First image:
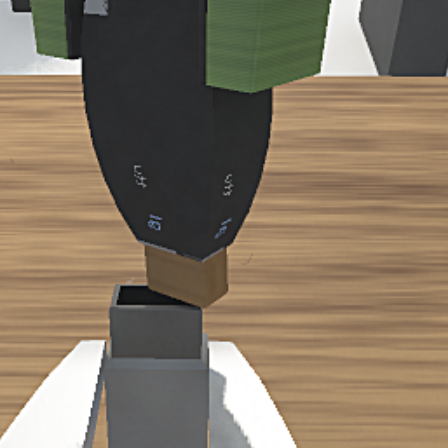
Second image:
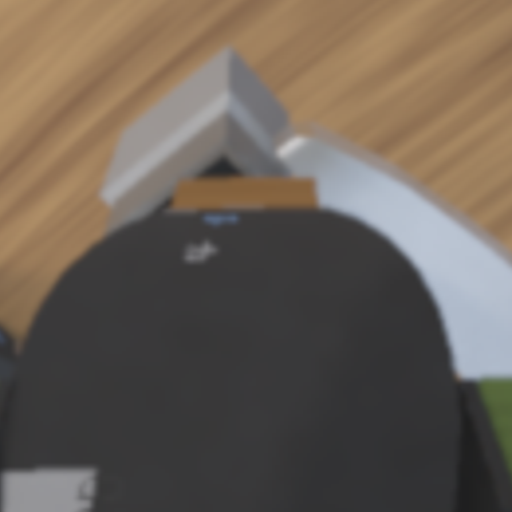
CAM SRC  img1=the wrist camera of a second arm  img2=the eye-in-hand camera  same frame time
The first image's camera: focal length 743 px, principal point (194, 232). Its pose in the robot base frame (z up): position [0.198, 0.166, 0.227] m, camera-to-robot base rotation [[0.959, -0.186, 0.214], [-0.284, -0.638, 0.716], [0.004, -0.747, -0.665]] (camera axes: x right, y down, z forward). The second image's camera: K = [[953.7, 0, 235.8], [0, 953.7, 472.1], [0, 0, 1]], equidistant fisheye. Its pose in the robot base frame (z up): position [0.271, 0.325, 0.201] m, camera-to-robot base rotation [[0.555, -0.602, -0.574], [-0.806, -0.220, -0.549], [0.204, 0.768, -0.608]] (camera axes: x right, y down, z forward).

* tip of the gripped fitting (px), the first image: (187, 291)
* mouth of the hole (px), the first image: (156, 295)
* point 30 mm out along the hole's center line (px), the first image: (154, 163)
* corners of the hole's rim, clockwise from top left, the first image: (120, 285), (195, 286), (195, 305), (116, 304)
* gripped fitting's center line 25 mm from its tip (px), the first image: (181, 181)
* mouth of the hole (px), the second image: (194, 221)
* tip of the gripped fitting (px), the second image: (247, 206)
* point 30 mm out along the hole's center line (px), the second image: (181, 346)
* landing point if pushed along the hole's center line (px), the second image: (247, 200)
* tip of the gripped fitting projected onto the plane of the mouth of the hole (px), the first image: (187, 299)

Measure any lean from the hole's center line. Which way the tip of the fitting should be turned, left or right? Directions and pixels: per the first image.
It should be turned to the left.

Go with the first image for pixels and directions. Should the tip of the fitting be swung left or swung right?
It should be swung left.

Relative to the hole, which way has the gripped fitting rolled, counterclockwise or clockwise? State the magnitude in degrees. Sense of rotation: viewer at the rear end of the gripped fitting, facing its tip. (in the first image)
37.5 degrees clockwise

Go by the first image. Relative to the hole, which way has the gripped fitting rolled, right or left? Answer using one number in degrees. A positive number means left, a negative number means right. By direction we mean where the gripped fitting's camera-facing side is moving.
+37.5

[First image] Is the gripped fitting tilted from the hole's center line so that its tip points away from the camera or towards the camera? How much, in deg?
0.7 degrees away

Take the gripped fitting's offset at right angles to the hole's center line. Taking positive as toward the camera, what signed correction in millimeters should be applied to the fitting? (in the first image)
-2.2 mm

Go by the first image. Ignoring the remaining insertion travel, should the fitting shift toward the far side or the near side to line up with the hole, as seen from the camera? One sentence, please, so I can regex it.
It should shift toward the far side.
